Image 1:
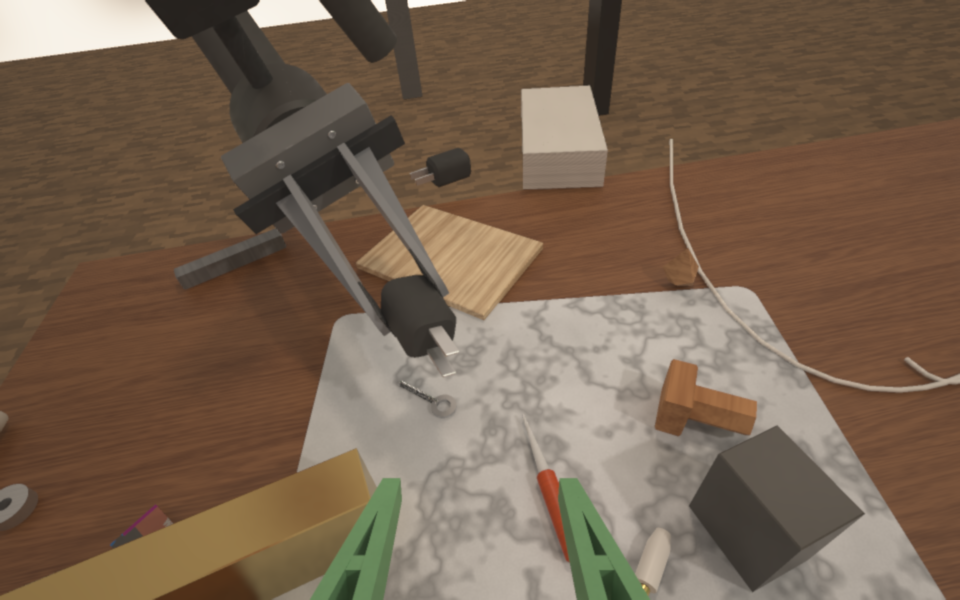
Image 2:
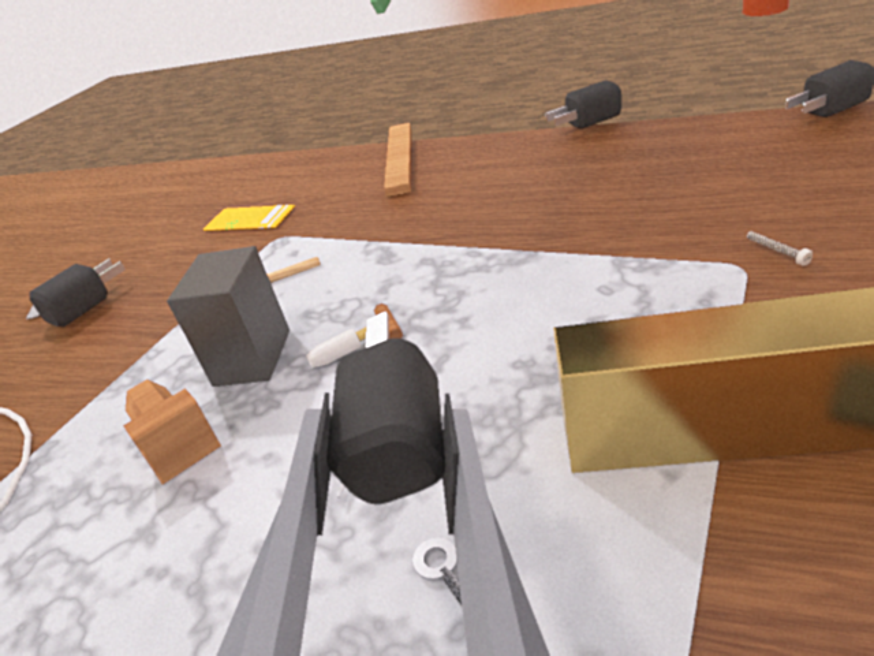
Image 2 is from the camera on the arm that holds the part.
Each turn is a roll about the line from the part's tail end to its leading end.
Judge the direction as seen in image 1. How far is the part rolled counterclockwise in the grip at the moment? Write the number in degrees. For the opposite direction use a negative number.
-29
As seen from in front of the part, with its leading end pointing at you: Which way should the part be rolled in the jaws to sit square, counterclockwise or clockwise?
Counterclockwise
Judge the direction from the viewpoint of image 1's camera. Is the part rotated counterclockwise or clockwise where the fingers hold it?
Clockwise
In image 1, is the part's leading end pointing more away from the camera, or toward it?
Toward
